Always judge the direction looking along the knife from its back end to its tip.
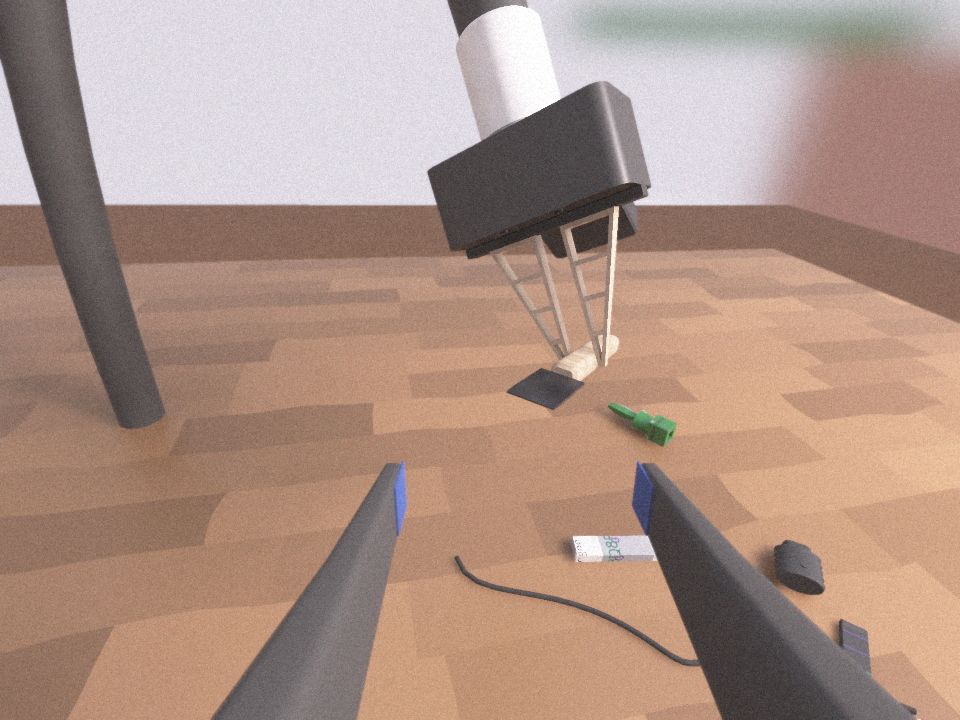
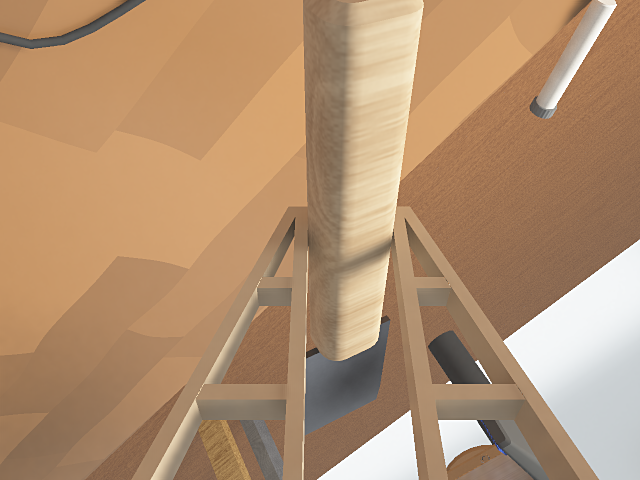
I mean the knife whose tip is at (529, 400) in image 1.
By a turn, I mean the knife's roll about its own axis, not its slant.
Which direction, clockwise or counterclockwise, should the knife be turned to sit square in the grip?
Clockwise
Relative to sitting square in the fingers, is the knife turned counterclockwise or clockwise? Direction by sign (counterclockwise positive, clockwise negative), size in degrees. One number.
+28
